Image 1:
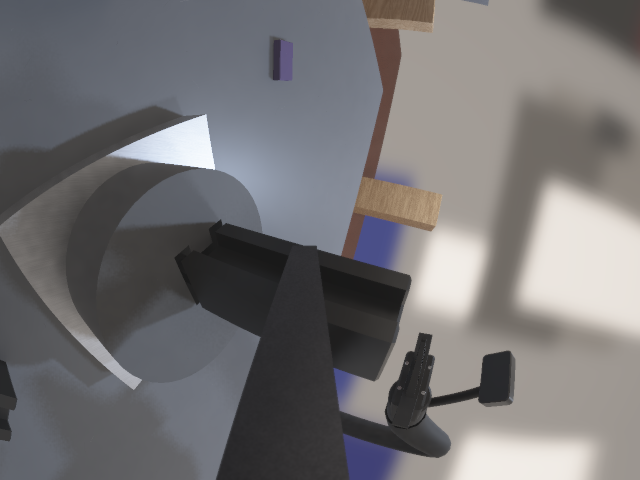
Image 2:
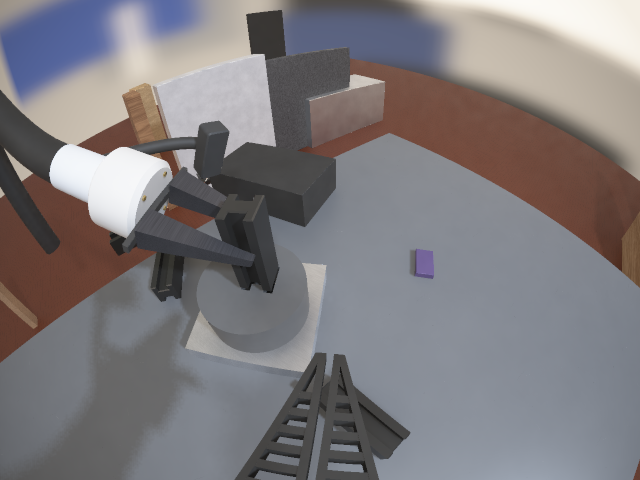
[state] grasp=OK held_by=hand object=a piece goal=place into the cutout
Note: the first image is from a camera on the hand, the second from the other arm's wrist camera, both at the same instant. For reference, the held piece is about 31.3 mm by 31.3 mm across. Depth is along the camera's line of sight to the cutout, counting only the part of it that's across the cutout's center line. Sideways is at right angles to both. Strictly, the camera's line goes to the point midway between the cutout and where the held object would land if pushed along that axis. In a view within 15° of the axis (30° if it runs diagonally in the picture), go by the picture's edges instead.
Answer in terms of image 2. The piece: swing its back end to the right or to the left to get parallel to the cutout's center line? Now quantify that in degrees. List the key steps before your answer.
Tip at (259, 277)
50 mm back along its center line: (249, 242)
If it were straight, that would be at (249, 242)
The difference has a component of 0.2 px to the right
At about 1.15 px/mm, that's 0.2 / 1.15 = 0.2 mm
Its back end leans asin(0.2 / 50) = 0° that way
=> 0°
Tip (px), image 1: (211, 265)
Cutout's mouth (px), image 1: (207, 262)
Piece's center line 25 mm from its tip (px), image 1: (251, 281)
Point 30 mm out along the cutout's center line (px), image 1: (255, 282)
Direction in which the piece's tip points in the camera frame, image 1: [-0.91, -0.25, 0.32]
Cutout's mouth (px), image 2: (260, 278)
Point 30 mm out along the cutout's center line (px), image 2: (254, 258)
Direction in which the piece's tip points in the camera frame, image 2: [0.05, 0.69, 0.73]
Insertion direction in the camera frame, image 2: [0.05, 0.69, 0.73]
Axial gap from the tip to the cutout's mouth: 2.4 mm
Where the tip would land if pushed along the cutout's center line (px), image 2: (260, 278)
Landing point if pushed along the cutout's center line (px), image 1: (208, 263)
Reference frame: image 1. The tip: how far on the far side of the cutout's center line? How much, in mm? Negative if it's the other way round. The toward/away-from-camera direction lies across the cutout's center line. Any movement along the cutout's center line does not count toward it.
0.5
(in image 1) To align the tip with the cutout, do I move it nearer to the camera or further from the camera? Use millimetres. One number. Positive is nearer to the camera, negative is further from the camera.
0.5
